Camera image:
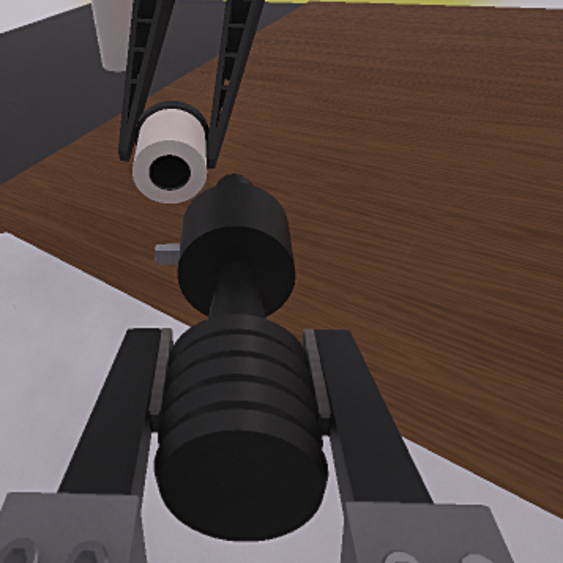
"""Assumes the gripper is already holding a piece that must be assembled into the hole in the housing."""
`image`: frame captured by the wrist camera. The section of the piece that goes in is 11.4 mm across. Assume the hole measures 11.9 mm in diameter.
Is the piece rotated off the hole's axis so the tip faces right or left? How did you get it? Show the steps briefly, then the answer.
Tip at [234, 190]
50 mm back along its center line: [236, 311]
If it were straight, that would be at [252, 328]
The difference has a component of 16.1 px left
At about 4.88 px/mm, that's 16.1 / 4.88 = 3.3 mm
Its rear end leans asin(3.3 / 50) = 4° that way, so its tip points right
=> Right

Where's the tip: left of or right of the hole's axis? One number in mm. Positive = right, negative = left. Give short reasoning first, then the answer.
Tip at [234, 190], hole at [169, 173]
Gap along the axis ≈ 7.9 mm
Pushed straight in, it lands at [232, 175]
Its miss has a component of 62.4 px right
Scale that way ≈ 3.24 px/mm
Offset = 62.4 / 3.24 = 19.3 mm
=> +19.3

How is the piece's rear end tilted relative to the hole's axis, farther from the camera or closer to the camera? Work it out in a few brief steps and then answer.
Tip at [234, 190]
50 mm back along its center line: [236, 311]
If it were straight, that would be at [252, 328]
The difference has a component of 16.6 px closer to the camera
At about 3.52 px/mm, that's 16.6 / 3.52 = 4.7 mm
Its rear end leans asin(4.7 / 50) = 5° that way, so its tip points farther from the camera
=> Closer

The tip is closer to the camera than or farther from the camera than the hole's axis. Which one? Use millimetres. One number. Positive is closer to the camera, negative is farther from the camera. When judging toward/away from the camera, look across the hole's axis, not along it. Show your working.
Tip at [234, 190], hole at [169, 173]
Gap along the axis ≈ 7.9 mm
Pushed straight in, it lands at [232, 175]
Its miss has a component of 4.6 px farther from the camera
Scale that way ≈ 2.74 px/mm
Offset = 4.6 / 2.74 = 1.7 mm
=> -1.7

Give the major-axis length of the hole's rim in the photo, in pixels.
39 px

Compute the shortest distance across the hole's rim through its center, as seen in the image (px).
32 px

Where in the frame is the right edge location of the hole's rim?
[188, 172]

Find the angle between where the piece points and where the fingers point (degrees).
0 degrees

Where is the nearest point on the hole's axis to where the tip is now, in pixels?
[168, 187]
